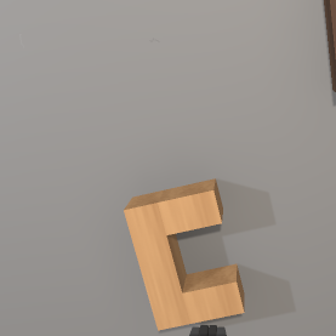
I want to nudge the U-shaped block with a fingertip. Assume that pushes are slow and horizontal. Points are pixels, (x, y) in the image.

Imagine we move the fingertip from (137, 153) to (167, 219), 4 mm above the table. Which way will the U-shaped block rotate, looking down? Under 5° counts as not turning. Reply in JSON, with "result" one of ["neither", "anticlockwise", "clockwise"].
{"result": "neither"}
